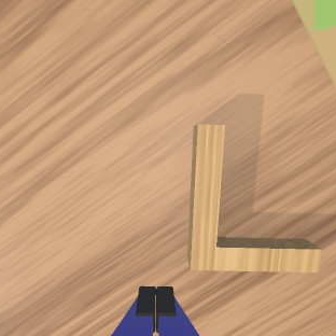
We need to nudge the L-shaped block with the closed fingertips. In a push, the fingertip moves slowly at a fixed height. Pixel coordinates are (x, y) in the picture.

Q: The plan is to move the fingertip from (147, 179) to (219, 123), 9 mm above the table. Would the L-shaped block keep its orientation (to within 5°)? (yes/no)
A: no
